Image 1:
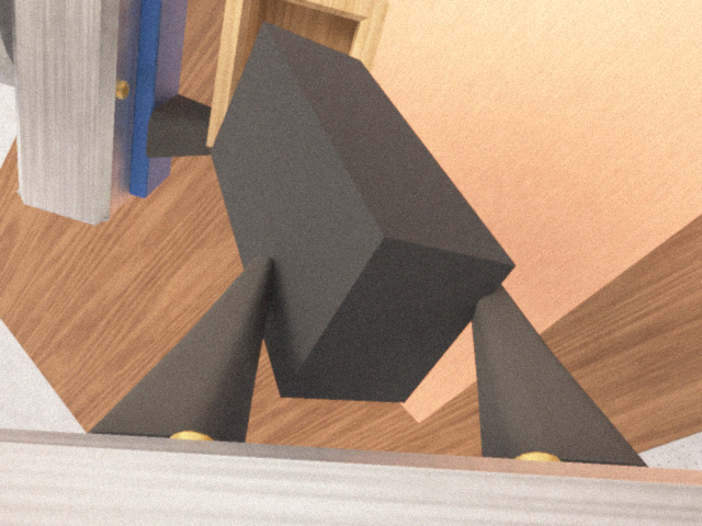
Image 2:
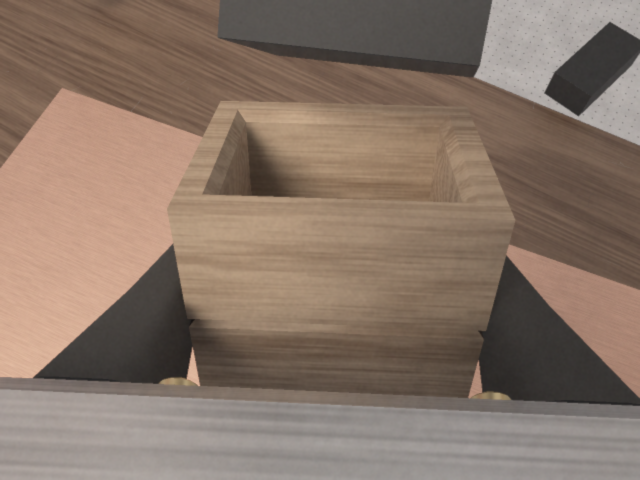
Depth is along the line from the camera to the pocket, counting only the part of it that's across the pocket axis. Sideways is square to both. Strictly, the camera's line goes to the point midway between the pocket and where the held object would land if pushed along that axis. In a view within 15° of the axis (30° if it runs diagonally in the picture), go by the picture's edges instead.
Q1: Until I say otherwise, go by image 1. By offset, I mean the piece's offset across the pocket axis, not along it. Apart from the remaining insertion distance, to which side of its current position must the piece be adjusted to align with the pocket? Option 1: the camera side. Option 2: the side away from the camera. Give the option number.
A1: 1
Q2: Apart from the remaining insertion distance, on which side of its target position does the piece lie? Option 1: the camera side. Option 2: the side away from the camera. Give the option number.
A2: 2
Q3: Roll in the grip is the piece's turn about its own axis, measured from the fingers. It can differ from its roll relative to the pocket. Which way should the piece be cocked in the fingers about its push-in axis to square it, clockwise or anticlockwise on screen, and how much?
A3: anticlockwise, 28°
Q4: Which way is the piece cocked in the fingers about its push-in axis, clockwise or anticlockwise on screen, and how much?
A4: clockwise, 28°
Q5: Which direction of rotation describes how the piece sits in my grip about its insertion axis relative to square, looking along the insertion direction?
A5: Clockwise
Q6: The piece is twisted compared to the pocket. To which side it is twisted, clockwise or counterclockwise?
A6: Clockwise
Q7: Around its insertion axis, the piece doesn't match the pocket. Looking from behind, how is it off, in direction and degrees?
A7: Clockwise by 12°
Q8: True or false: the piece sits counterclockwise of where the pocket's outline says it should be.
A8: False.
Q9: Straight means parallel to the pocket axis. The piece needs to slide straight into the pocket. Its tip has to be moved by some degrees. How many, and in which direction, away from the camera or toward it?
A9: 3 degrees, away from the camera.
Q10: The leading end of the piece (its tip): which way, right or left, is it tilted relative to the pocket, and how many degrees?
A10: Left, 22°
